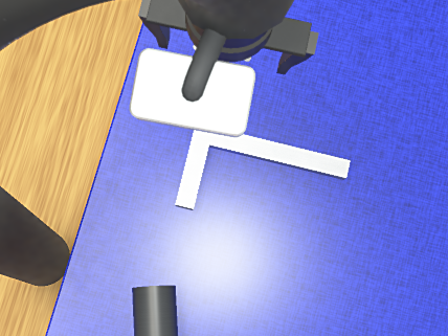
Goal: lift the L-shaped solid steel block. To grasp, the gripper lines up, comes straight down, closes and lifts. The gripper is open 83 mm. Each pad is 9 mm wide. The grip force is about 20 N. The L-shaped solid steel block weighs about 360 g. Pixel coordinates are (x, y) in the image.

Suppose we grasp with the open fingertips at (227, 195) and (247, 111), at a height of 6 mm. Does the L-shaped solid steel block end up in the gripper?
Yes
